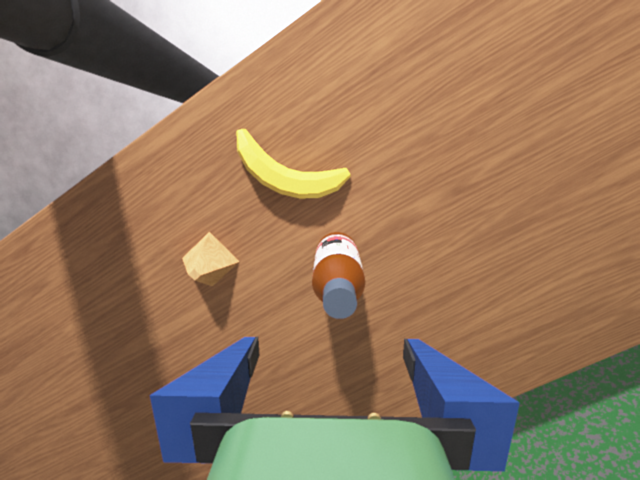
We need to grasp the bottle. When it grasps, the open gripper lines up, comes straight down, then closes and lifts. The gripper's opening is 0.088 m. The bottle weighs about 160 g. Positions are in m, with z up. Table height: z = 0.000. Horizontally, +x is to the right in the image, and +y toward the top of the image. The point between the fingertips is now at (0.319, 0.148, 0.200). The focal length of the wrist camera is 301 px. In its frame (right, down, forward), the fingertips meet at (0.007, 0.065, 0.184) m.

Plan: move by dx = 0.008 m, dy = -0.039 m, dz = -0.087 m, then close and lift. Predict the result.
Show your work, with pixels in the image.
Open fingertips: (291, 324) and (387, 325)
Their height above the table: 0.113 m
Way in: clear.
Between the pads: nothing. They close 0.013 m to the side of it.
Answer: The fingers miss it, and close on air.

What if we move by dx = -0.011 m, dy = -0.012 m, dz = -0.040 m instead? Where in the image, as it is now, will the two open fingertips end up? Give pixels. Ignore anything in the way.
(257, 326) and (374, 327)
